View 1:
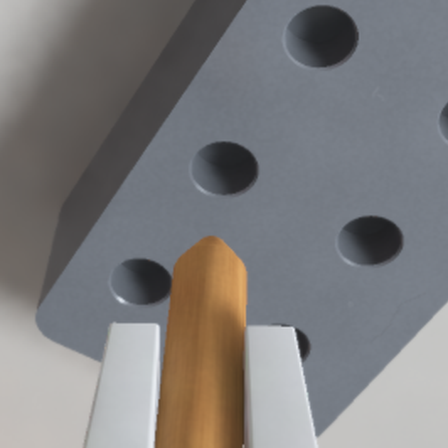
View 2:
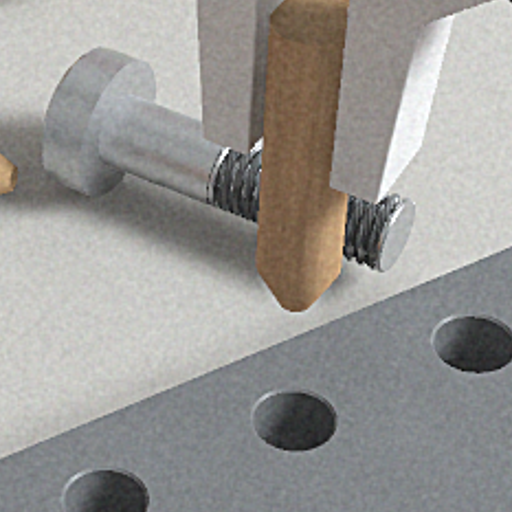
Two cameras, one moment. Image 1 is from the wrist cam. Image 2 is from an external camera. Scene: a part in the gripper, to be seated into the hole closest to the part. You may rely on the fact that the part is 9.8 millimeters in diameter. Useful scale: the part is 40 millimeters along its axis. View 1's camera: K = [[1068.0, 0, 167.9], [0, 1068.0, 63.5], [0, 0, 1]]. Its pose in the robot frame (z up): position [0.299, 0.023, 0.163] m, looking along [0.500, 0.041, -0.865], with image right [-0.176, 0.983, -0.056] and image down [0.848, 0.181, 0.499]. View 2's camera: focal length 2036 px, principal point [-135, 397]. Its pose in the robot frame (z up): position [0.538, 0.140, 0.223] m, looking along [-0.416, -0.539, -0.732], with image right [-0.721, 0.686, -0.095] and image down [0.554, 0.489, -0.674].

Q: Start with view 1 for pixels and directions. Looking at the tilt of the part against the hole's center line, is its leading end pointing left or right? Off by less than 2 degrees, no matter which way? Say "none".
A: none
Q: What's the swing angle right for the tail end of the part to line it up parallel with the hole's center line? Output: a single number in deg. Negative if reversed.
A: 1
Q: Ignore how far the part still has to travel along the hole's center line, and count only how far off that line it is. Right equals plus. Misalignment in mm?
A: -1.5 mm
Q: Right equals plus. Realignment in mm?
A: 1.5 mm
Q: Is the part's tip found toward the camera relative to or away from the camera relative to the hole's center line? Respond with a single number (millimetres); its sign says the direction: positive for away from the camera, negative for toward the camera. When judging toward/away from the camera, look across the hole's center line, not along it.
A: -0.8
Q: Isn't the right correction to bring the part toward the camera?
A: No
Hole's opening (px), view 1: [223, 170]
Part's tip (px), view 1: [211, 247]
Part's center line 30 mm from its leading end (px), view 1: [200, 412]
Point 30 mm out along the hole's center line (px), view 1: [221, 305]
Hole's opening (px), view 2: [293, 419]
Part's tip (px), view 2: [295, 300]
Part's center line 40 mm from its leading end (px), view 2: [316, 21]
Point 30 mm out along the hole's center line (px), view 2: [309, 245]
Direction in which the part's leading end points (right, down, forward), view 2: [0.09, 0.70, 0.71]
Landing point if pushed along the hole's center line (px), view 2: [286, 410]
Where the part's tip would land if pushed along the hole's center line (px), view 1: [214, 165]
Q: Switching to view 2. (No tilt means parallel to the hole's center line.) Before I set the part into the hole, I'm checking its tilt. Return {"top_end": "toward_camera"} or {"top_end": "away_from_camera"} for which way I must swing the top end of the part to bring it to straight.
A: {"top_end": "toward_camera"}
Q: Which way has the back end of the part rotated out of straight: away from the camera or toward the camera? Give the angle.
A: Away from the camera, 2°
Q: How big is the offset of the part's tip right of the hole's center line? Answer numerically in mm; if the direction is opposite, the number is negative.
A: -1.0
